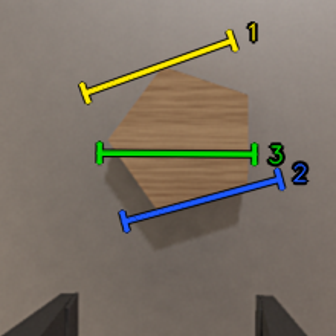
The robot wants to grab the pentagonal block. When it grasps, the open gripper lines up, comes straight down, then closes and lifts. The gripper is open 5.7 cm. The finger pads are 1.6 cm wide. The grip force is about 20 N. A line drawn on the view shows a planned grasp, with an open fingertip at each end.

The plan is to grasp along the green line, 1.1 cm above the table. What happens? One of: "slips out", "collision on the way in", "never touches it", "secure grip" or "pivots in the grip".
secure grip
